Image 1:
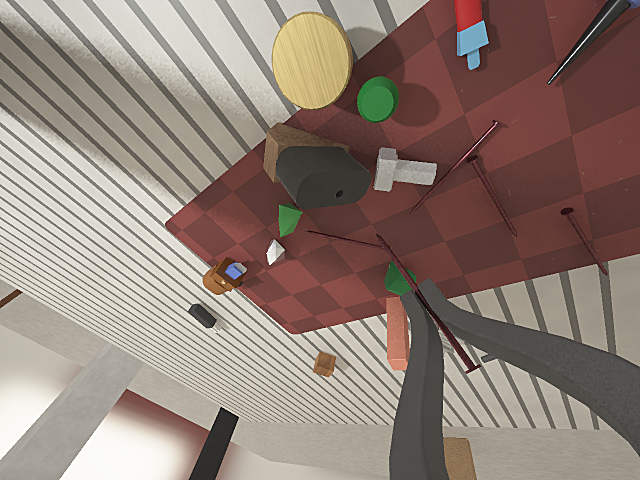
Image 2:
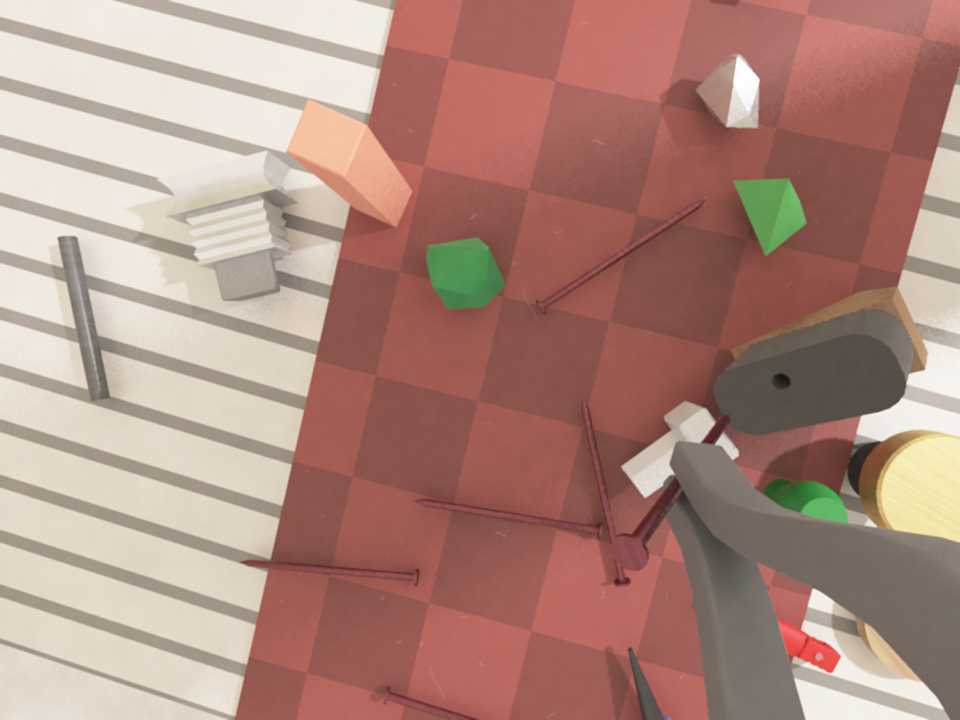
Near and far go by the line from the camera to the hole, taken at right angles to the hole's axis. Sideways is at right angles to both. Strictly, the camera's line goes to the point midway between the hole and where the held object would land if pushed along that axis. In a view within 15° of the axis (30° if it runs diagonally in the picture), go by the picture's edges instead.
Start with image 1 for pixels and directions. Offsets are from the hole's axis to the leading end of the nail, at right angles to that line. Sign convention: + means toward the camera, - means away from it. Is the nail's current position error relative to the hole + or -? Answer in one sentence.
The error is -.

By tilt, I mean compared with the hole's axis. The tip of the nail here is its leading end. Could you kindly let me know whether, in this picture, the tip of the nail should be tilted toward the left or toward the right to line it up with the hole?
The tip should be tilted toward the left.
